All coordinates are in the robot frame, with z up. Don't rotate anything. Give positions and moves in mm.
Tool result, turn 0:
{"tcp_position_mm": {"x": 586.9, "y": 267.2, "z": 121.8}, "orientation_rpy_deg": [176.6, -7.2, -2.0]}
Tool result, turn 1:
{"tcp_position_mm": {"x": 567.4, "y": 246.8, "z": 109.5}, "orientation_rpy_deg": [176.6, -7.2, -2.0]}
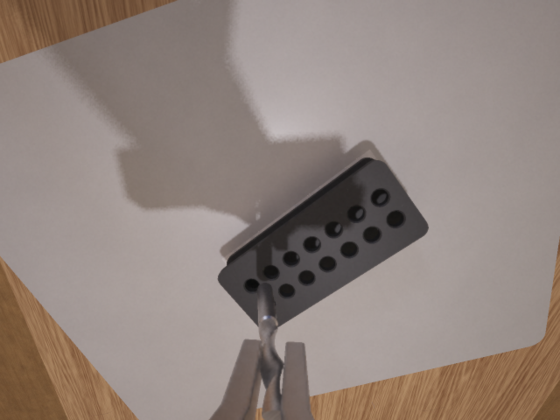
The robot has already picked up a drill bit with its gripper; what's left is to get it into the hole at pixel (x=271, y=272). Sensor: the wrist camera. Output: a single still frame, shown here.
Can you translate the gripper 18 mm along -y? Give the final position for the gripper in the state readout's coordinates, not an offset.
{"x": 567.4, "y": 228.8, "z": 109.5}
